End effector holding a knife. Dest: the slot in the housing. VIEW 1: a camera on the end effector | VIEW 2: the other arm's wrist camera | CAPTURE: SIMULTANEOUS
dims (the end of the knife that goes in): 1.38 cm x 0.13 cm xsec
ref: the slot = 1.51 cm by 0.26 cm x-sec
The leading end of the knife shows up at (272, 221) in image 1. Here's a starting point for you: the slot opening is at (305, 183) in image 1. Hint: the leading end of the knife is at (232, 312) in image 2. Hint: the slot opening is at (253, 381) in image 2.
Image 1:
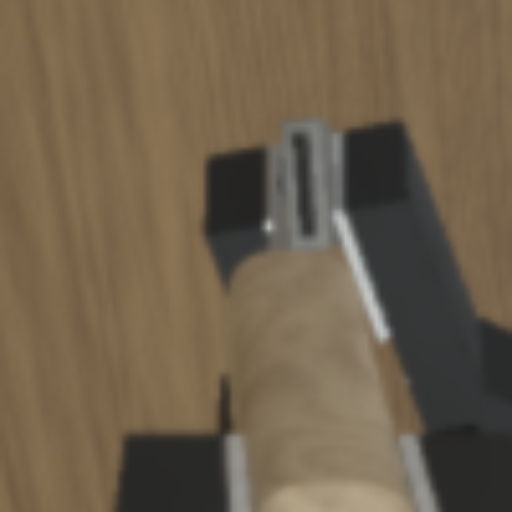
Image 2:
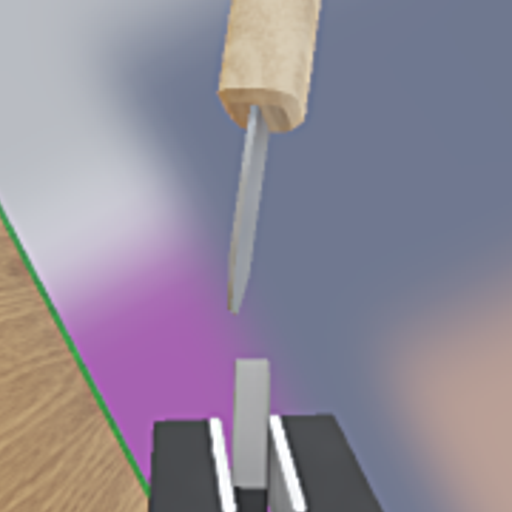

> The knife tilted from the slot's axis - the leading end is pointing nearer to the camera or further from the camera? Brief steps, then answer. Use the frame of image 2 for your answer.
Leading end at (232, 312)
50 mm back along its center line: (270, 46)
If it were straight, that would be at (241, 93)
The difference has a component of 61.6 px nearer to the camera
At about 3.51 px/mm, that's 61.6 / 3.51 = 17.5 mm
Its rear end leans asin(17.5 / 50) = 20° that way, so its leading end points further from the camera
Final answer: further

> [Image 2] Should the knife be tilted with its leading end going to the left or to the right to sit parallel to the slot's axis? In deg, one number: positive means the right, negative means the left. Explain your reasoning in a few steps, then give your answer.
Leading end at (232, 312)
50 mm back along its center line: (270, 46)
If it were straight, that would be at (241, 93)
The difference has a component of 27.3 px to the right
At about 5.21 px/mm, that's 27.3 / 5.21 = 5.2 mm
Its rear end leans asin(5.2 / 50) = 6° that way, so its leading end points to the left
Final answer: 6

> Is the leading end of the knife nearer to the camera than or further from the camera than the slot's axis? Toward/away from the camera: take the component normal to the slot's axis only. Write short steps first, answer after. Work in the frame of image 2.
Leading end at (232, 312), slot at (253, 381)
Gap along the axis ≈ 11.3 mm
Pushed straight in, it lands at (230, 369)
Its miss has a component of 11.5 px nearer to the camera
Scale that way ≈ 2.4 px/mm
Offset = 11.5 / 2.4 = 4.8 mm
Final answer: nearer

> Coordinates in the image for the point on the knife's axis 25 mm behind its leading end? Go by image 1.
(283, 288)

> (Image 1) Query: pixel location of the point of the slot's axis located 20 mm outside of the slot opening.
(292, 180)

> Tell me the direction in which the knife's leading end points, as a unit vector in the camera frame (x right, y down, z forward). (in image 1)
[0.00, -0.35, 0.94]

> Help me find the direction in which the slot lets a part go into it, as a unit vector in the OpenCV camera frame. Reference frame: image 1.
[0.16, -0.01, 0.99]

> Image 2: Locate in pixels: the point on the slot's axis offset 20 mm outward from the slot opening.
(256, 283)

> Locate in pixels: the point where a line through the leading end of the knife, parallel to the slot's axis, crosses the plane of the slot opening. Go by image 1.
(280, 221)
